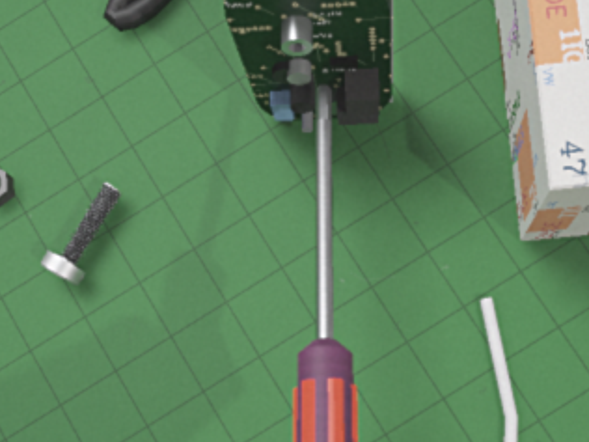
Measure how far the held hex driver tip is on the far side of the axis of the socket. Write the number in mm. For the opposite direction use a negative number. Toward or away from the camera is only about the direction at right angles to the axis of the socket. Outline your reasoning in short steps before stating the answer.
Tip at (323, 89), socket at (296, 47)
Gap along the axis ≈ 2.4 mm
Pushed straight in, it lands at (323, 79)
Its miss has a component of 32.3 px farther from the camera
Scale that way ≈ 2.25 px/mm
Offset = 32.3 / 2.25 = 14.4 mm
Final answer: 14.4
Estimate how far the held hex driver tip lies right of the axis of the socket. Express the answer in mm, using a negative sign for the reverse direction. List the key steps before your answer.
Tip at (323, 89), socket at (296, 47)
Gap along the axis ≈ 2.4 mm
Pushed straight in, it lands at (323, 79)
Its miss has a component of 25.9 px right
Scale that way ≈ 4.36 px/mm
Offset = 25.9 / 4.36 = 5.9 mm
Final answer: 5.9
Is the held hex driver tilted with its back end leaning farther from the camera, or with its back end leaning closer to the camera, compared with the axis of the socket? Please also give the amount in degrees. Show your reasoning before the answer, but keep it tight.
If it were straight, the held hex driver would be seen about 63° from end-on
It's seen about 50° from end-on
Its back end leans 63 - 50 = 13° closer to the camera, so its tip points farther from the camera
Final answer: Closer, 13 deg
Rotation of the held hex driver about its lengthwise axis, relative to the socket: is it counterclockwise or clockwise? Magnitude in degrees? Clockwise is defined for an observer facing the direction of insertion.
Unclear from this view: somewhere between 23 deg clockwise and 26 deg counterclockwise. A closer look or another angle would help.
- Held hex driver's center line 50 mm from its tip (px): (324, 277)
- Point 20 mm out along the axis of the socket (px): (298, 134)
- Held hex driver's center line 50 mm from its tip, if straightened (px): (327, 294)
